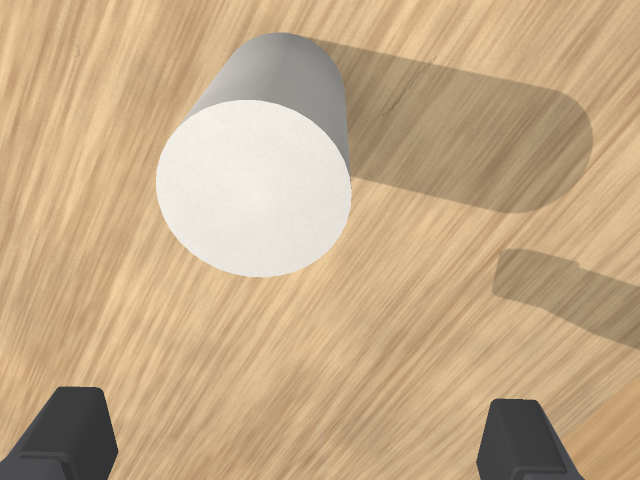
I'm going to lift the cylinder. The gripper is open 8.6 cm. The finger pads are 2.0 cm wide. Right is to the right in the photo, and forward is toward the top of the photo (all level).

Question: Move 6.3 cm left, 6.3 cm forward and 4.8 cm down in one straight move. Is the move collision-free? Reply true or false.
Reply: false
